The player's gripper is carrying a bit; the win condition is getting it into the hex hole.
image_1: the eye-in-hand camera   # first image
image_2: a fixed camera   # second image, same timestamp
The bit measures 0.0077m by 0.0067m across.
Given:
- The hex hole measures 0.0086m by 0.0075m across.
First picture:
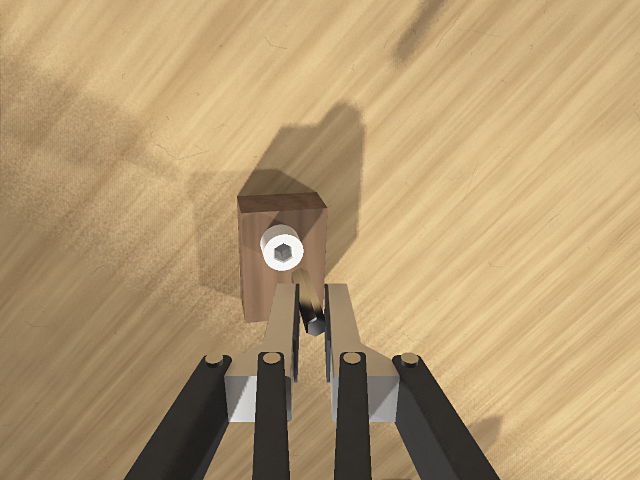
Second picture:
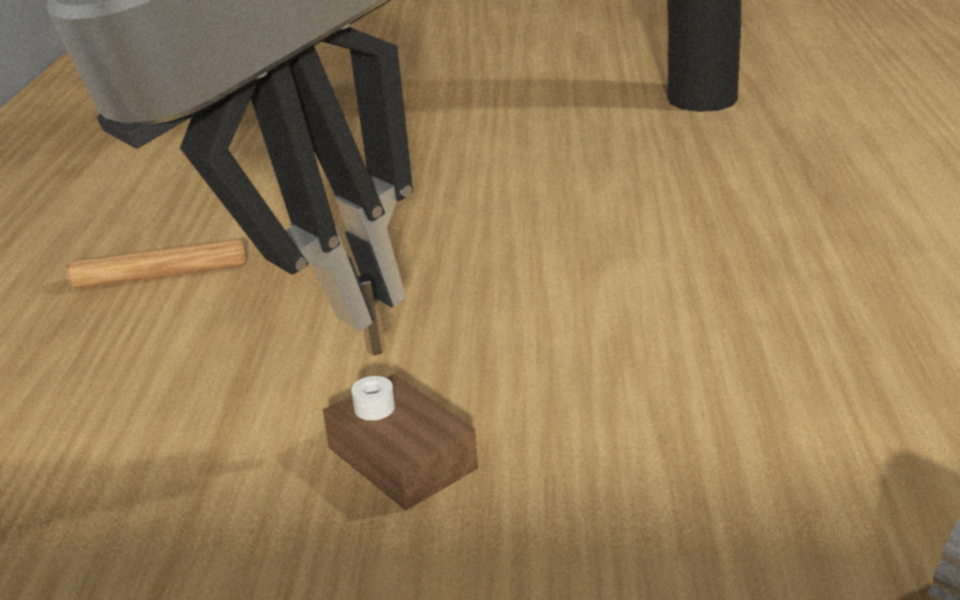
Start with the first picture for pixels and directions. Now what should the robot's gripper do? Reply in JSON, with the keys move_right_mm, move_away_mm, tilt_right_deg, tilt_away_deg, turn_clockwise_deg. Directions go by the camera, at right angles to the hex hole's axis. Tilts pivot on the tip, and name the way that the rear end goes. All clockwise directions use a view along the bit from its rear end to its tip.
{"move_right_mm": -2.6, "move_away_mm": -2.6, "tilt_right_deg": 2, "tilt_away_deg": 1, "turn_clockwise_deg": 1}
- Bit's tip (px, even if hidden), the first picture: [299, 275]
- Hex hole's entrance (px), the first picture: [283, 252]
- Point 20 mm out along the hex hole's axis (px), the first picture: [292, 276]
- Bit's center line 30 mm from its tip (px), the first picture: [313, 320]
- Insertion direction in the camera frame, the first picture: [-0.22, -0.43, 0.88]
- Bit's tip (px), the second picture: [376, 350]
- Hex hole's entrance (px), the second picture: [371, 387]
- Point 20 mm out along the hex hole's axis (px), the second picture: [366, 347]
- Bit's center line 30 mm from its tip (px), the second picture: [366, 288]
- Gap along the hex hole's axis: 17.4 mm
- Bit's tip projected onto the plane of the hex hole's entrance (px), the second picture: [380, 386]
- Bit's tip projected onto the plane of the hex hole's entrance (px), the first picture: [291, 255]

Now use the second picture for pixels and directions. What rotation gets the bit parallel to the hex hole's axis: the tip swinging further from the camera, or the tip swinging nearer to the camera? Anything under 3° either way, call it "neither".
neither

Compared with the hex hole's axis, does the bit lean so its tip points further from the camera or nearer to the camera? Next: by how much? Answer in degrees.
Further, 1°

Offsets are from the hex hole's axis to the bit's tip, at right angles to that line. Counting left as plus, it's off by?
-3.7 mm
